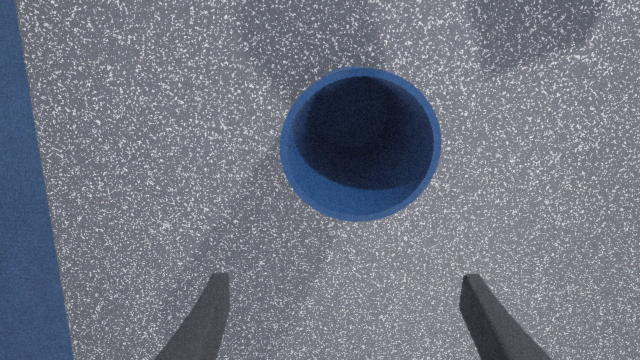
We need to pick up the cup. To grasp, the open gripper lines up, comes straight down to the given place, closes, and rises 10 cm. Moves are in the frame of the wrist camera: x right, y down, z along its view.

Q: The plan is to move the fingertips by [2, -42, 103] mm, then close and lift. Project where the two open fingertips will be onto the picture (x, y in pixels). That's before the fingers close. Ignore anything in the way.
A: [268, 171] and [409, 172]

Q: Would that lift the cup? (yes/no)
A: no

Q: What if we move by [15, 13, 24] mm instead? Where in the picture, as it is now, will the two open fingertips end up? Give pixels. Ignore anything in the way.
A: [280, 309] and [481, 310]

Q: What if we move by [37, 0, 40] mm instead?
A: [334, 268] and [520, 269]
